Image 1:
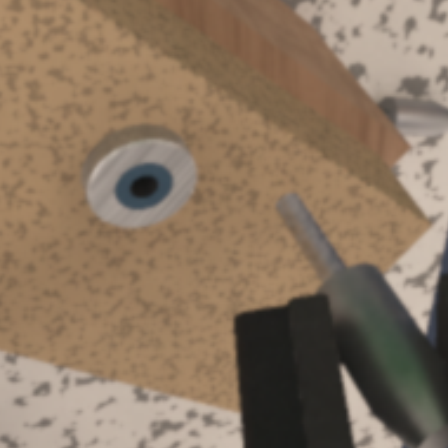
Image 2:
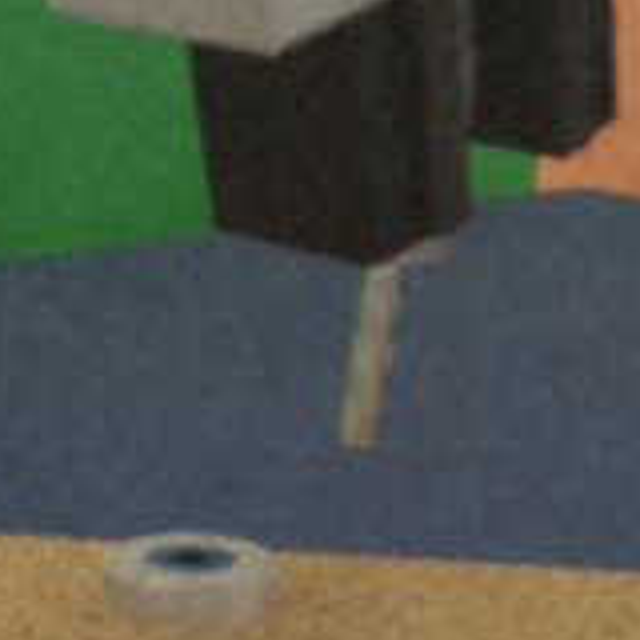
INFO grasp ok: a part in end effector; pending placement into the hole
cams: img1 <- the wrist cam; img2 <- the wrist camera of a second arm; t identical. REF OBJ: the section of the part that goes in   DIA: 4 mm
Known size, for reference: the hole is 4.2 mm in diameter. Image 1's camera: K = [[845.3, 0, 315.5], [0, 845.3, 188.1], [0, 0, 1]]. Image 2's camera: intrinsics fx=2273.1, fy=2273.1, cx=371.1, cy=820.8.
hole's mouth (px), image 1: x=144, y=186
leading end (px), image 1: x=285, y=200
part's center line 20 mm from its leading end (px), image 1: x=353, y=303
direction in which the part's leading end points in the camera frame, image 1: [-0.46, -0.66, 0.59]
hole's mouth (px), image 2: x=191, y=558
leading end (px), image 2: x=357, y=442
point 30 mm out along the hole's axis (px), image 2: x=197, y=220
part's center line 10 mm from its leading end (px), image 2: x=373, y=336
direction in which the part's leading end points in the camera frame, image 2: [-0.16, 0.90, 0.41]
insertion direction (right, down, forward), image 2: [-0.05, 0.91, 0.40]
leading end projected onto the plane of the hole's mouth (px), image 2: x=353, y=530
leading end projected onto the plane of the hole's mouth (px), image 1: x=264, y=165
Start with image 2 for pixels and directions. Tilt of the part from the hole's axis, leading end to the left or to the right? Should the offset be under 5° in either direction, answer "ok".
left
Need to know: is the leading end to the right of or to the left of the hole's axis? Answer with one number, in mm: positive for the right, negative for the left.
+14.9
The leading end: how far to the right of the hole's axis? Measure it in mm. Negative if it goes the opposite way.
+14.9
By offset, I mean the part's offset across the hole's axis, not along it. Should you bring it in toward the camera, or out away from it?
In toward the camera
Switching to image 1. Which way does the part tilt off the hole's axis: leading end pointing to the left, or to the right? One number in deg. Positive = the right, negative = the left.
-2
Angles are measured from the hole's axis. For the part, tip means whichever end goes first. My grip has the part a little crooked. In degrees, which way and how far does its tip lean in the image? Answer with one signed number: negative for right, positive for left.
2°
